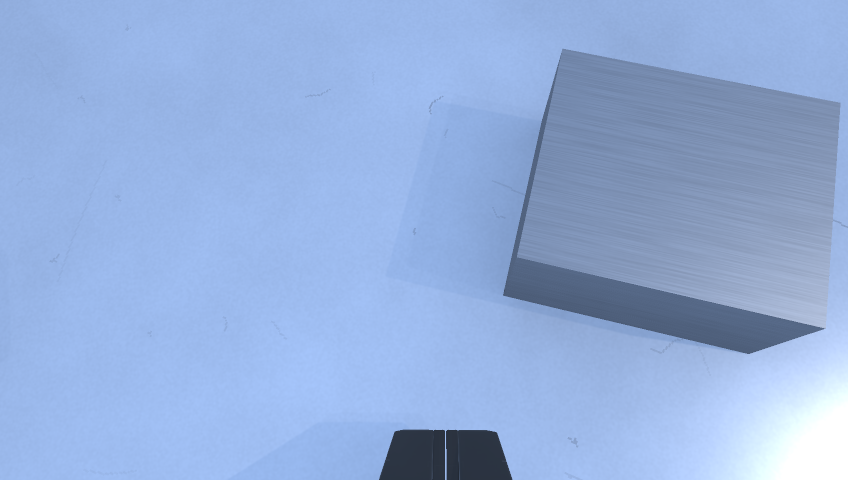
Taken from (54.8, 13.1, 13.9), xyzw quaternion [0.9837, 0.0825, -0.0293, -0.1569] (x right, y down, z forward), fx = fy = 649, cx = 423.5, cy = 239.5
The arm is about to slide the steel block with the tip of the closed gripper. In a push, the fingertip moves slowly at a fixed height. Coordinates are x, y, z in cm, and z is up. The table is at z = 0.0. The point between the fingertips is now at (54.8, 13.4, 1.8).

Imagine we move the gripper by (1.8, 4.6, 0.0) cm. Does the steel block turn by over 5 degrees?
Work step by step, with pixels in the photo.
The push goes from (445, 436) to (571, 211).
In the photo, it goes mostly up.
The center of mass is at (658, 206). Projected to the push's height, it's at (663, 201).
The push's line passes left of the center of mass.
Pushing up, left of the center of mass, turns it clockwise.
Answer: Yes.

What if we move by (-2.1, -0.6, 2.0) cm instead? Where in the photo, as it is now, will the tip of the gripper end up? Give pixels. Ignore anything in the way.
(298, 450)

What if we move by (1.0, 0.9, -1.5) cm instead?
(502, 404)

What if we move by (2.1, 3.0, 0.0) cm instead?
(582, 293)
